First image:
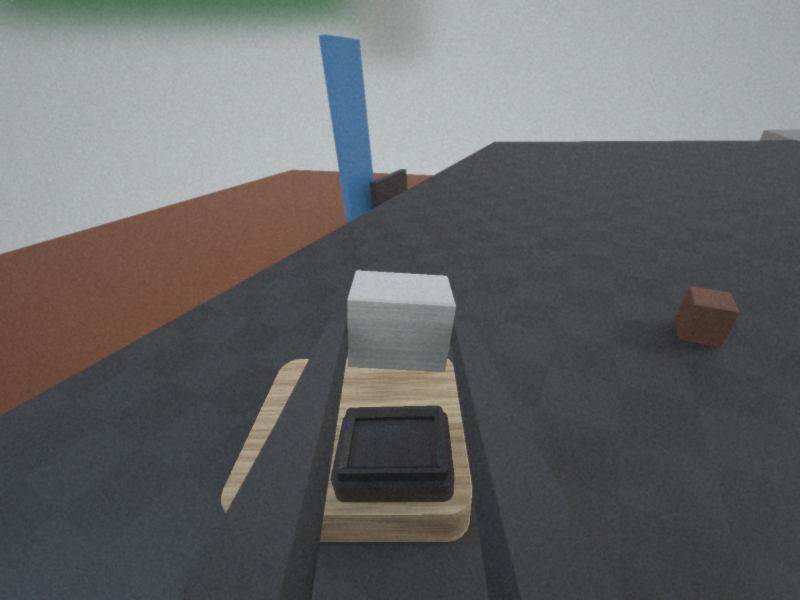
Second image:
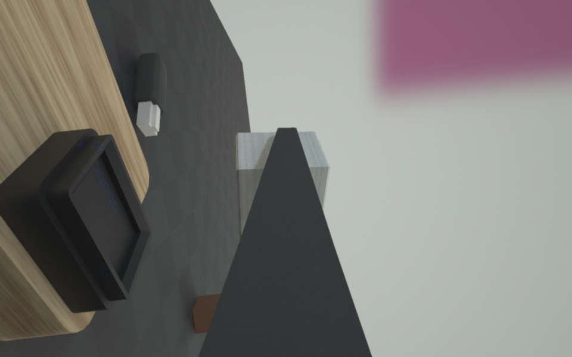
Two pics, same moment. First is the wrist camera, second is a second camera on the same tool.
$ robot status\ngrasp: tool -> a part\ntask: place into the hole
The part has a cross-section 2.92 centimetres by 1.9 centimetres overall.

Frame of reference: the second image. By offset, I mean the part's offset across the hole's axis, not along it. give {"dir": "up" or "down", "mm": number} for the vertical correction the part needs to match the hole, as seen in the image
{"dir": "down", "mm": 3}

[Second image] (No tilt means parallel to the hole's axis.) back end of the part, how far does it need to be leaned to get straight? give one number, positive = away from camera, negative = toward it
-7°

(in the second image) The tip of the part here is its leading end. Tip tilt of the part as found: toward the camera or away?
As found, the tip is tilted 7° toward the camera.

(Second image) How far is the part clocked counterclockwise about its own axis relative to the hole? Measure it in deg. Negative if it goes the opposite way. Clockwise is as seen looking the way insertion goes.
1

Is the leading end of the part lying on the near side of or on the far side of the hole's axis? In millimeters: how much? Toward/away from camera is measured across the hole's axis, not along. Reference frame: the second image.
Far side, 10 mm

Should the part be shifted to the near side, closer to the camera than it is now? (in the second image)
Yes

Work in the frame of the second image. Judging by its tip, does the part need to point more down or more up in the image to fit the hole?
down

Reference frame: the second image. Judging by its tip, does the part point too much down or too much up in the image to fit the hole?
up
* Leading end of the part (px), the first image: x=397, y=351
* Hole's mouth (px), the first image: x=392, y=436
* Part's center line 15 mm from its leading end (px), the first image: x=400, y=312
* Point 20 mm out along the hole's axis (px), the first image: x=387, y=396
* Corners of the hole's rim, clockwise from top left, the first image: x=354, y=414, x=433, y=412, x=437, y=462, x=345, y=463
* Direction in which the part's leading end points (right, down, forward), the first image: [-0.06, 0.88, 0.48]
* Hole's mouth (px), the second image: x=119, y=216
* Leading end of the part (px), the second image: x=237, y=192
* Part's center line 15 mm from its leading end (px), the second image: x=288, y=190
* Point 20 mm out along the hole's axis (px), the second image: x=195, y=208
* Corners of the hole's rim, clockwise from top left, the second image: x=111, y=149, x=146, y=231, x=127, y=283, x=80, y=194
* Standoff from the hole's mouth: 30 mm
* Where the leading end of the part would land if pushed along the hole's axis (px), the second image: x=134, y=203
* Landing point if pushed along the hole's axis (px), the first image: x=402, y=414

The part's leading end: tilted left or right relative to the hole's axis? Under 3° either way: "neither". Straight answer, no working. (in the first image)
Left

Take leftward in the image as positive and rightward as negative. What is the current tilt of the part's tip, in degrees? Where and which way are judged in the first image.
8°
